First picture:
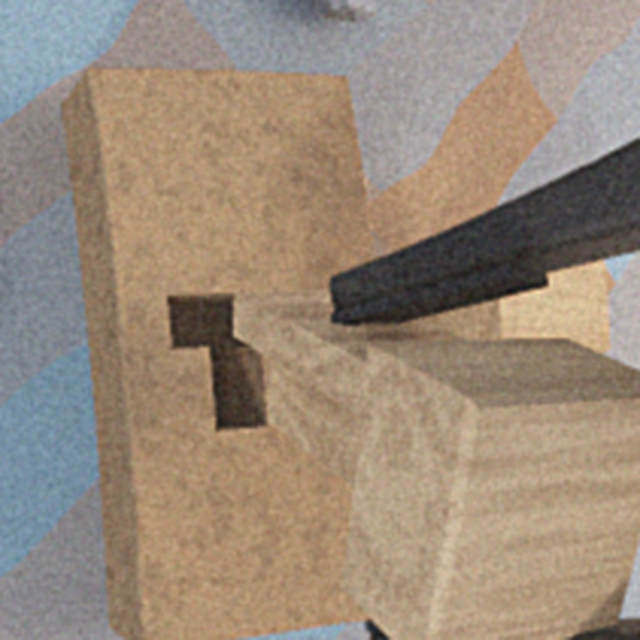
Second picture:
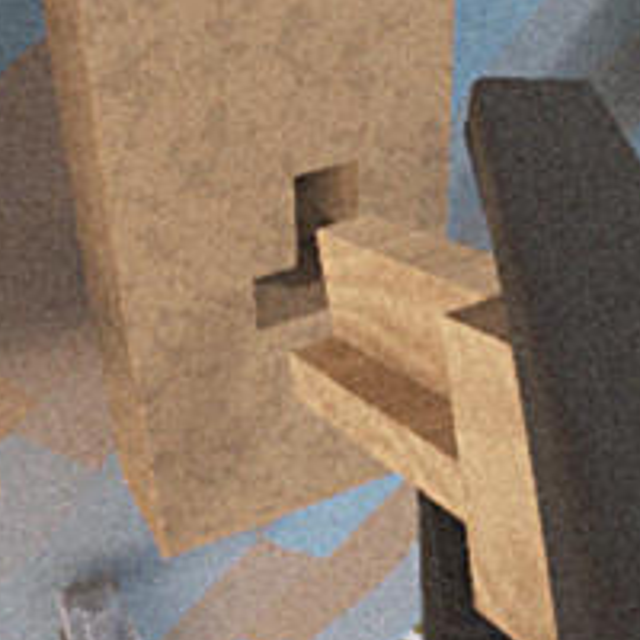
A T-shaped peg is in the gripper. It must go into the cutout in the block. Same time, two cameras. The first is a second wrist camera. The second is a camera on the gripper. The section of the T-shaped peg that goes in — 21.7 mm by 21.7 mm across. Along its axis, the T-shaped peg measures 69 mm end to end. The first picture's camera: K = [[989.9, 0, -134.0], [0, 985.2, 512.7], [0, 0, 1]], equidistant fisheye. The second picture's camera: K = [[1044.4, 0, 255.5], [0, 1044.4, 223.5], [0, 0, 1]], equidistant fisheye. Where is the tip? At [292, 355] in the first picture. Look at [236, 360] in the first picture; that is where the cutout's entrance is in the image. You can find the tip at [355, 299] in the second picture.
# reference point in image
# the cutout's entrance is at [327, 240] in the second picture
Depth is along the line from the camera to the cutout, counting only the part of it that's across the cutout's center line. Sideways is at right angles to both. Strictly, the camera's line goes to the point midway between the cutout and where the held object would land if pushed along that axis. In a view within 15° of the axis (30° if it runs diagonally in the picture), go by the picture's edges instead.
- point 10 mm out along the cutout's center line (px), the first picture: [259, 357]
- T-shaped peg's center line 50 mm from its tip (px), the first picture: [466, 465]
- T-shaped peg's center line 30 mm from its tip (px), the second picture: [484, 362]
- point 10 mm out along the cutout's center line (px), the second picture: [361, 274]
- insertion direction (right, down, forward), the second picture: [-0.42, -0.45, 0.79]
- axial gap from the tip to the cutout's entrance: 15 mm
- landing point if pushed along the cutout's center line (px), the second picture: [305, 246]
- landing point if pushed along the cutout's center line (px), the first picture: [255, 360]

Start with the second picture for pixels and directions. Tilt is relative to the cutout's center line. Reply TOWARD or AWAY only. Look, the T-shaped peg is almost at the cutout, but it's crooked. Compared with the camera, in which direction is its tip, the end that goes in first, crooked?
AWAY

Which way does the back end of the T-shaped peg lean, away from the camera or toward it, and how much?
Toward the camera, 15 degrees.

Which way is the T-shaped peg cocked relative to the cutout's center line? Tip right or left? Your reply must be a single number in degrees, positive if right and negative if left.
-11
